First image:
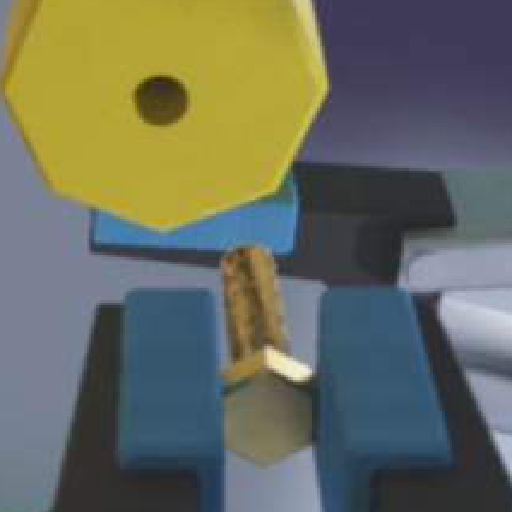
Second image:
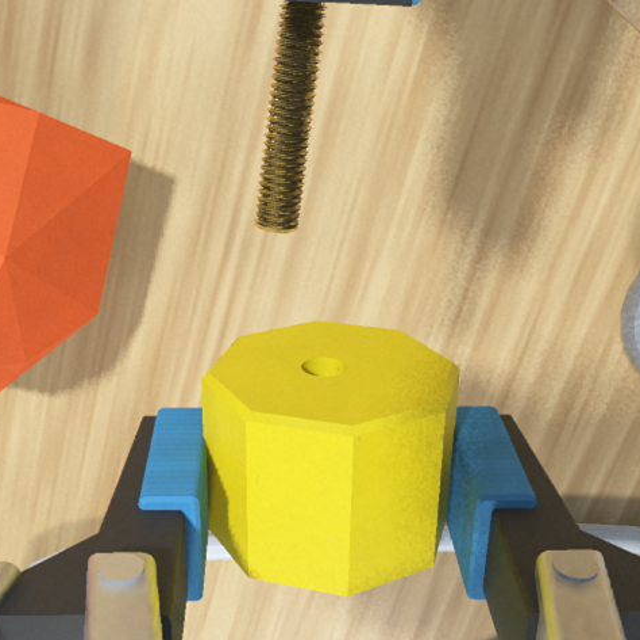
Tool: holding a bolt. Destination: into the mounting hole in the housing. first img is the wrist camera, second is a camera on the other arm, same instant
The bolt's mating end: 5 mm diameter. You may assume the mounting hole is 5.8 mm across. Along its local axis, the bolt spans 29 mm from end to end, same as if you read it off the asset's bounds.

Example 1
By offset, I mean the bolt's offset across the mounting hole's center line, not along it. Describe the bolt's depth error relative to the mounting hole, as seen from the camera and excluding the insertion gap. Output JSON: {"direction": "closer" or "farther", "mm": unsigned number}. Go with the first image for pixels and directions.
{"direction": "farther", "mm": 7}
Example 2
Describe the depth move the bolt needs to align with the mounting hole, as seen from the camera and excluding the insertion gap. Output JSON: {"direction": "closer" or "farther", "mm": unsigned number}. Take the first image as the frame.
{"direction": "closer", "mm": 7}
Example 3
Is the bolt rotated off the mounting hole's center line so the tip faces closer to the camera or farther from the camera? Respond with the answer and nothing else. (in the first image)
farther
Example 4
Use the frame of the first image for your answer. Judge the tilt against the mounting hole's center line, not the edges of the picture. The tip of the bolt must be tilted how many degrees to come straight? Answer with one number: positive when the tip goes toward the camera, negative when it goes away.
+7°
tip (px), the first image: (247, 266)
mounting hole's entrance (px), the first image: (160, 101)
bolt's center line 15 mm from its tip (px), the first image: (257, 338)
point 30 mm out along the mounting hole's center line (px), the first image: (160, 253)
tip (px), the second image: (275, 227)
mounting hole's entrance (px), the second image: (323, 366)
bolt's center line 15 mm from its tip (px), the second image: (293, 86)
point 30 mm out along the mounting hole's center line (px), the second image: (329, 125)
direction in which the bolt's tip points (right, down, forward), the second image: [-0.12, 0.90, 0.41]
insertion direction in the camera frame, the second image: [0.00, 0.91, 0.42]
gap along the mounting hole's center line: 21 mm
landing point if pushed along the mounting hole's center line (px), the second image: (276, 397)
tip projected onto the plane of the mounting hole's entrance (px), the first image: (238, 161)
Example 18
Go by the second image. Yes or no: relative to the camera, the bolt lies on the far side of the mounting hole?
No
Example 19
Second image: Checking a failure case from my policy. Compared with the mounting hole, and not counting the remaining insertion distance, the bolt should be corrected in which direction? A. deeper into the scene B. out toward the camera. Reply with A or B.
A
